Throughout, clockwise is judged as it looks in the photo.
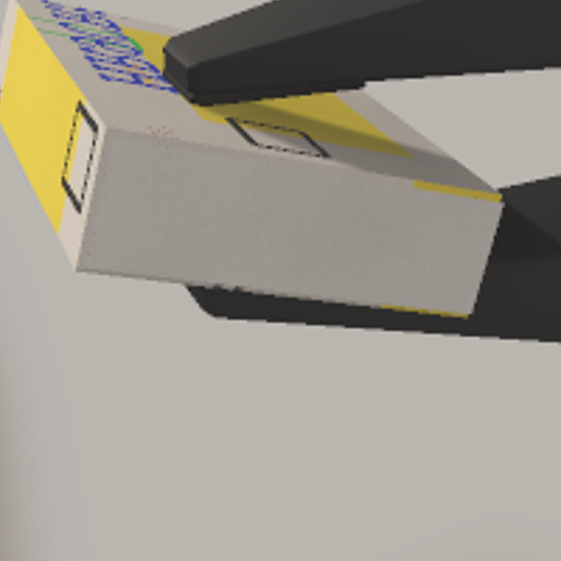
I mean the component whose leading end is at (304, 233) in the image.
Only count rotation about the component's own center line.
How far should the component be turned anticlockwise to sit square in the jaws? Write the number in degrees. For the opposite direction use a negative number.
17

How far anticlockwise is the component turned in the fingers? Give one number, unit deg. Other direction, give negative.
-17
